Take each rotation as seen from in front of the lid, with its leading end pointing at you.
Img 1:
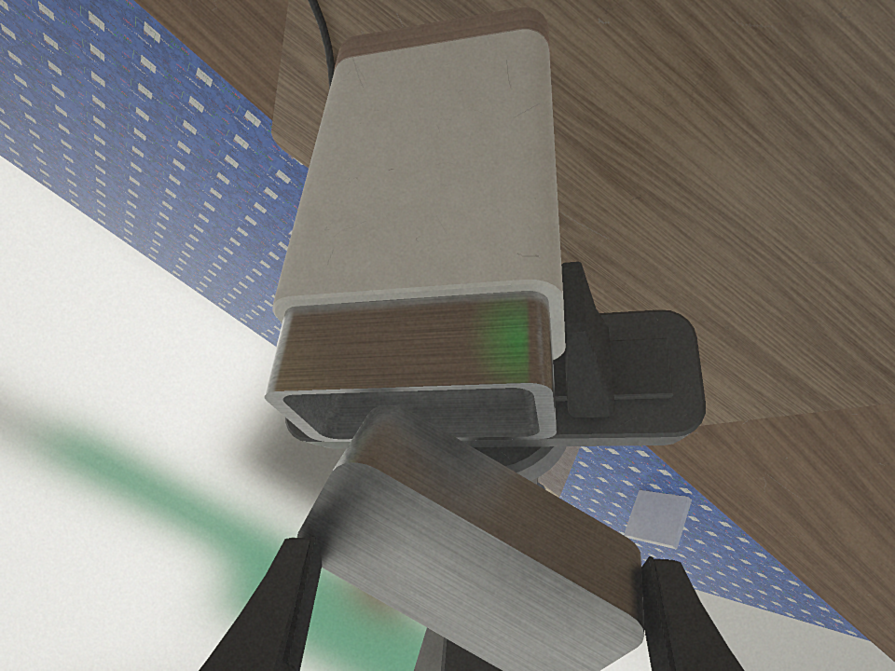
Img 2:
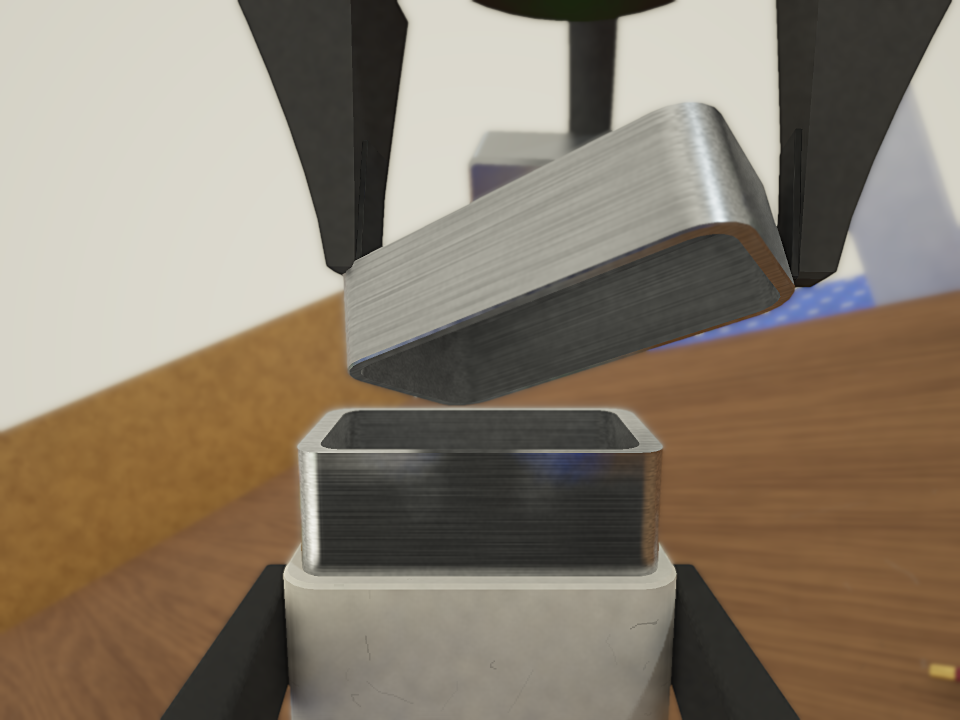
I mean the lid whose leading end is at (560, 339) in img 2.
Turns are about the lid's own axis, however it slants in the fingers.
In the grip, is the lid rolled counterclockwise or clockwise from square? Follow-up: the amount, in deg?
counterclockwise, 25.4°

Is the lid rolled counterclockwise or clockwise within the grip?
counterclockwise
